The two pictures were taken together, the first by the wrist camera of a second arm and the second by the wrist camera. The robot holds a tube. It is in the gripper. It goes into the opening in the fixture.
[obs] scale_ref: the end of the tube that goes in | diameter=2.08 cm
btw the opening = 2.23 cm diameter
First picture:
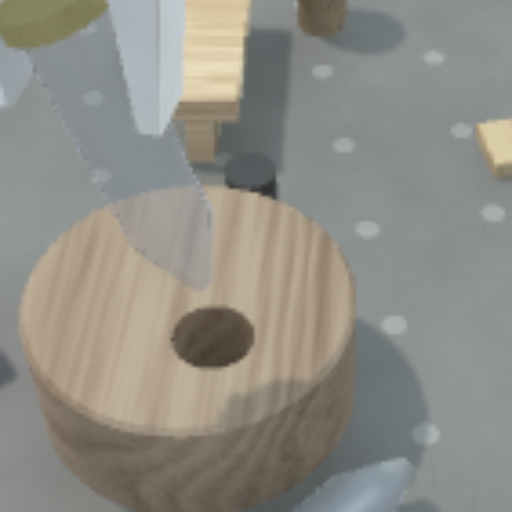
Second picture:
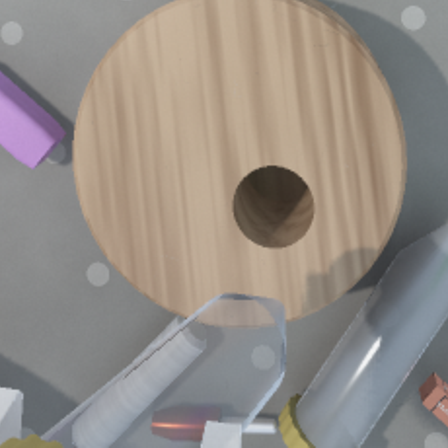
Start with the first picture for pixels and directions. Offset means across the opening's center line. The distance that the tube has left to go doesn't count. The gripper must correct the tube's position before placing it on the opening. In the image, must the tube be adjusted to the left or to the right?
To the right
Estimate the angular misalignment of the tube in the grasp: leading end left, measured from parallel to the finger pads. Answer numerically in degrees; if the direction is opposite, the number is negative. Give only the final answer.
-19.8
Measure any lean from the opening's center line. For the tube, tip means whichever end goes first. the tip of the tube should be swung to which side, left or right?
left
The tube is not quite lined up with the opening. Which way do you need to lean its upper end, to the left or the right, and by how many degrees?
To the right, 17.5°
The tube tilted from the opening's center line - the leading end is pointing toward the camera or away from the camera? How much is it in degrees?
10.3 degrees toward
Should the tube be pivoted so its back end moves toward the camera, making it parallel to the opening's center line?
Yes
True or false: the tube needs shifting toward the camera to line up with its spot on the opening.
False
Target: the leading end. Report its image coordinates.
(201, 284)
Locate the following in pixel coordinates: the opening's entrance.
(213, 336)
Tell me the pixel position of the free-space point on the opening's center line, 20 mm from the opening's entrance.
(207, 285)
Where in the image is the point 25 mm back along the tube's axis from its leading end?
(160, 204)
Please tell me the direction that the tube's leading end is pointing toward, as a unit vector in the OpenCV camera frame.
[0.34, 0.70, 0.63]
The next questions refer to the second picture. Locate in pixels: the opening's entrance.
(273, 207)
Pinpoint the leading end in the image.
(274, 310)
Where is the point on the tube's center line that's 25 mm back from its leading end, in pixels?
(224, 362)
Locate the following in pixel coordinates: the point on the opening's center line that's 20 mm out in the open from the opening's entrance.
(268, 236)
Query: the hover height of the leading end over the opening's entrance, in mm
32.8
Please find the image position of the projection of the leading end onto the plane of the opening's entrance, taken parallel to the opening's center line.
(281, 248)
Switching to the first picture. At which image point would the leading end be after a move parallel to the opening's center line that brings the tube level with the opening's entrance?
(211, 369)
